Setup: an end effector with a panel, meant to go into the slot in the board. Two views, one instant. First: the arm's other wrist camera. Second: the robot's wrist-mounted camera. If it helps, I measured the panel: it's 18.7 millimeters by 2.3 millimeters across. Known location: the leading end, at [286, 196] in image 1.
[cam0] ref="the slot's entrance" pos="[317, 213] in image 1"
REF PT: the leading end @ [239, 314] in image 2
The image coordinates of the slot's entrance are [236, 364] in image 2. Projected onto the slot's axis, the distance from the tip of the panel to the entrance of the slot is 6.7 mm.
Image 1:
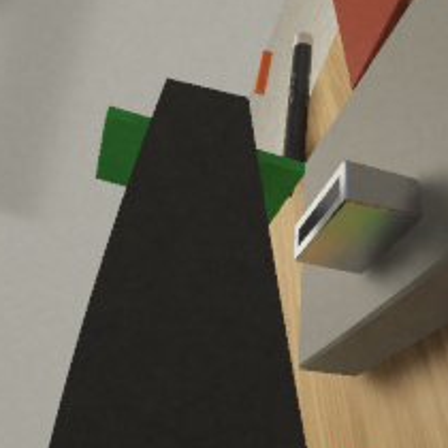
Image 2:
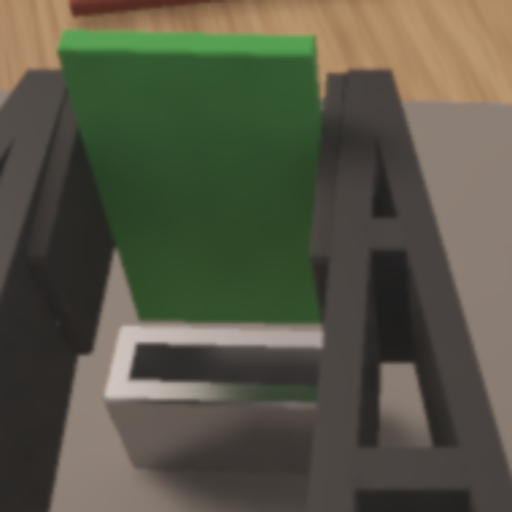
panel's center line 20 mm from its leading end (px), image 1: [183, 167]
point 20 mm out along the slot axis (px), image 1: [215, 189]
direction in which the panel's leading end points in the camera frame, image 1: [0.93, 0.27, 0.26]
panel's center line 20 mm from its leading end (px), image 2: [213, 178]
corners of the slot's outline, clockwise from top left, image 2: [135, 342], [342, 347], [338, 386], [127, 381]
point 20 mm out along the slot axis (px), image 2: [205, 246]
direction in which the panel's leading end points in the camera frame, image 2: [-0.03, 0.65, 0.76]
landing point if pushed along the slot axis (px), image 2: [247, 350]
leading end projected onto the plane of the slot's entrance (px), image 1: [319, 204]
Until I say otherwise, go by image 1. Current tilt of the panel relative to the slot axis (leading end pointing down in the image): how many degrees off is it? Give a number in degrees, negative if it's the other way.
2
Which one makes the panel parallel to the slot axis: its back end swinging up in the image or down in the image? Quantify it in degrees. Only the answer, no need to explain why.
down, 2°
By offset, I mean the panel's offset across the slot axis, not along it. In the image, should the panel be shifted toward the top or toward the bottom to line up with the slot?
Toward the bottom
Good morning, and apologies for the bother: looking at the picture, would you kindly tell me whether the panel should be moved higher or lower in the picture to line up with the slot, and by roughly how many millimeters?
Lower, by 1.9 mm
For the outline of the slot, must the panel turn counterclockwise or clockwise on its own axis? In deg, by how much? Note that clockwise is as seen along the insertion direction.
clockwise, 1°
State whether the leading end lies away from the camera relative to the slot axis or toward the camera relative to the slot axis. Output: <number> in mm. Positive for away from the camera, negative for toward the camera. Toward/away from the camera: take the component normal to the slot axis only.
0.1
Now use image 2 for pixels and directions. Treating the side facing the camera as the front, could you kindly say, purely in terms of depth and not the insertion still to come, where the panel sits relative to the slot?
Behind it
